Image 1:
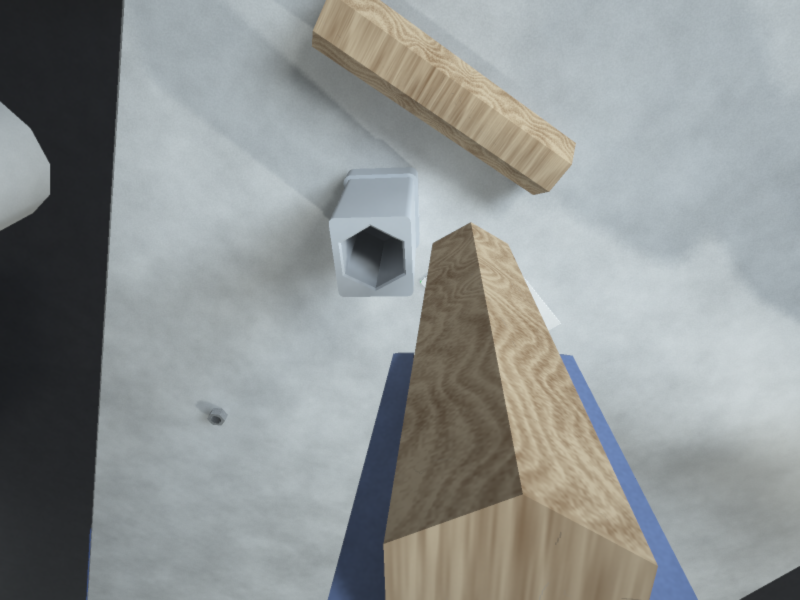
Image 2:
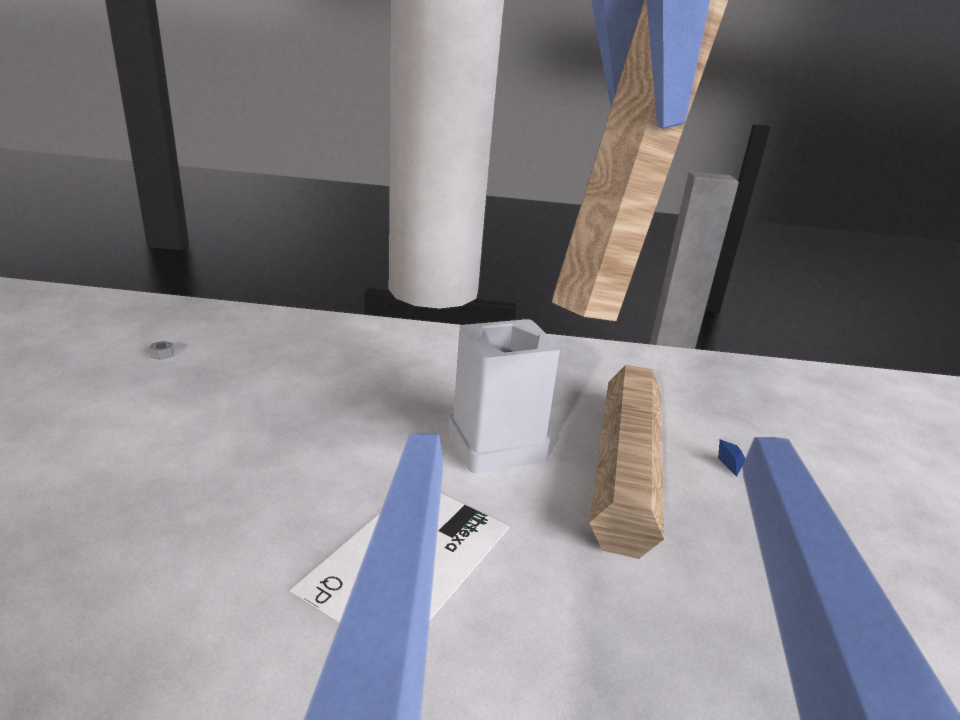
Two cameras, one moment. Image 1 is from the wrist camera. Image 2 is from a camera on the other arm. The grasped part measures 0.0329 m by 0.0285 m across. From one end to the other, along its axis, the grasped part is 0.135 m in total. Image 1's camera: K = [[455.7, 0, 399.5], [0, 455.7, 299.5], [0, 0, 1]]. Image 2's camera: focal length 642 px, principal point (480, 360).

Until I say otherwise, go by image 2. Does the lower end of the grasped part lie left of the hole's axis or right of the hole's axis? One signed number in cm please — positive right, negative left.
+3.3
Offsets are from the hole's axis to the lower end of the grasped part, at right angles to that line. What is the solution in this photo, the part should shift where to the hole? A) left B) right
A
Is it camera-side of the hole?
Yes.
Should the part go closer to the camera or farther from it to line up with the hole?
Farther
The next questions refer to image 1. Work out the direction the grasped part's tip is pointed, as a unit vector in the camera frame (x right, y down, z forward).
[0.11, -0.36, 0.93]
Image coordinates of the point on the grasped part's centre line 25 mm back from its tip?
(471, 285)
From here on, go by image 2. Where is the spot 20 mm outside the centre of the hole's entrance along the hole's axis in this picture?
(512, 301)
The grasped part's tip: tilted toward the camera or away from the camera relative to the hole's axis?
toward
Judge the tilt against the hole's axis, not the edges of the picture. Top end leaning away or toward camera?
away
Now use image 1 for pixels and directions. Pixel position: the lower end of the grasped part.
(469, 264)
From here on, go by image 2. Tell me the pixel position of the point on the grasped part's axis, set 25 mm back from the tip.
(601, 252)
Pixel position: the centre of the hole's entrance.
(508, 337)
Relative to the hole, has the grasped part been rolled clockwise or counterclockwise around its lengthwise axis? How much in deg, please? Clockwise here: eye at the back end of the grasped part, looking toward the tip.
1° clockwise
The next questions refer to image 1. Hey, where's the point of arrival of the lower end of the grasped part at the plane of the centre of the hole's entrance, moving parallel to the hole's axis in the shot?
(463, 228)
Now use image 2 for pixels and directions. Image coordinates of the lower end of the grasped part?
(583, 307)
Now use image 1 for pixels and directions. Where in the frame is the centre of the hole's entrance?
(372, 259)
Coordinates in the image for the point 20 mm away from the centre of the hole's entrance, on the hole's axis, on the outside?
(368, 280)
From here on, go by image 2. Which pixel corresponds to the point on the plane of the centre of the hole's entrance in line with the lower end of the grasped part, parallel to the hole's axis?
(572, 373)
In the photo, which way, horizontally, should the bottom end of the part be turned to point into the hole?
Right
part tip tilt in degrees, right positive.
-9
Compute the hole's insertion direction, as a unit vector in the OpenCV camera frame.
[-0.08, 0.88, 0.47]
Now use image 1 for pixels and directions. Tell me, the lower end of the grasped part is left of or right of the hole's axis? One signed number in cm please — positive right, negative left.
+4.1
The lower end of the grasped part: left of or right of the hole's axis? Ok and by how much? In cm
4.1 cm right
